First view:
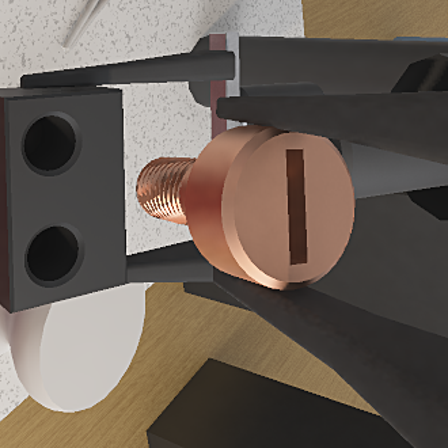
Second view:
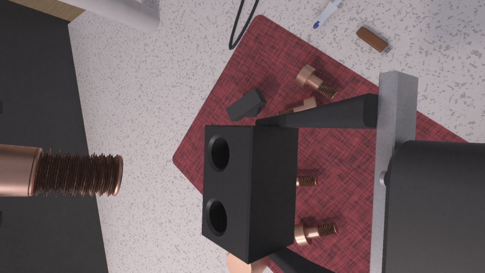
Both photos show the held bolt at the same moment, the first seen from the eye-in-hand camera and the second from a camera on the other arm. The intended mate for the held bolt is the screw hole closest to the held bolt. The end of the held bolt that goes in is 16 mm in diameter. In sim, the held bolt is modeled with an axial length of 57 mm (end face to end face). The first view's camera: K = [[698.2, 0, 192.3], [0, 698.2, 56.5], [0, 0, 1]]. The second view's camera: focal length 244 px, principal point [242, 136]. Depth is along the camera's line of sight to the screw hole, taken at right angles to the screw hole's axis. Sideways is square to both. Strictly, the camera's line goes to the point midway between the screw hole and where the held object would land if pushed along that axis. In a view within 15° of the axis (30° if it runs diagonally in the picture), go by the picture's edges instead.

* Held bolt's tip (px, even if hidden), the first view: [162, 187]
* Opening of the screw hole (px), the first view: [52, 143]
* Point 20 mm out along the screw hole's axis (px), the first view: [80, 152]
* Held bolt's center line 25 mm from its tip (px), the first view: [210, 194]
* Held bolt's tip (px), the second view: [118, 175]
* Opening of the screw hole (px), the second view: [217, 153]
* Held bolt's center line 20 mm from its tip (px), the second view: [52, 172]
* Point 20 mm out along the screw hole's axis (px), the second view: [184, 154]
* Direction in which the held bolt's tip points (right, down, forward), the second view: [0.81, 0.14, 0.57]
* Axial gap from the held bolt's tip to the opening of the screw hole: 51 mm
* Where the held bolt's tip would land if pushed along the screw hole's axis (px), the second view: [226, 165]
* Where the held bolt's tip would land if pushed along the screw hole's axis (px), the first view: [76, 159]
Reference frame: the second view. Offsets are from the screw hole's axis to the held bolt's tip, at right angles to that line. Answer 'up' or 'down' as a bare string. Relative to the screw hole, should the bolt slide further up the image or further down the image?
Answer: up
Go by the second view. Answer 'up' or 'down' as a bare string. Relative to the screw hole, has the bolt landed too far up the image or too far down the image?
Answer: down
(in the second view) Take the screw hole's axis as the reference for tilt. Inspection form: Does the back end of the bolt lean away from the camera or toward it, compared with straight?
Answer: The back end leans 5° away from the camera.
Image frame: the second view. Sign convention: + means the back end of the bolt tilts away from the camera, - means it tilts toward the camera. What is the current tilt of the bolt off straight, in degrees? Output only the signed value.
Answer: +5
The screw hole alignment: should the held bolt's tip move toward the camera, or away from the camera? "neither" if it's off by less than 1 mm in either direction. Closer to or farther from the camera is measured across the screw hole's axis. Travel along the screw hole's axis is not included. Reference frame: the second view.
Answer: Away
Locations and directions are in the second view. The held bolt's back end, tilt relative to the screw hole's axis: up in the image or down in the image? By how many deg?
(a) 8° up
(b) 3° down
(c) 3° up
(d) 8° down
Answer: a
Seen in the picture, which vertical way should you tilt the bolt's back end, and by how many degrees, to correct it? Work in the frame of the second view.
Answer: Down, 8°
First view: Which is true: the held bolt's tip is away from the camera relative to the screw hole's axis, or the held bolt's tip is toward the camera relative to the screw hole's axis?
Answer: Away
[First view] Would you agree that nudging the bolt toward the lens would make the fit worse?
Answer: No
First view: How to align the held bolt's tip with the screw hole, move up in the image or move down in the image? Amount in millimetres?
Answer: Up, 2 mm
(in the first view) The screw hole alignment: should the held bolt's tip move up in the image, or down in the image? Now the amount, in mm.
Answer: Up, 2 mm
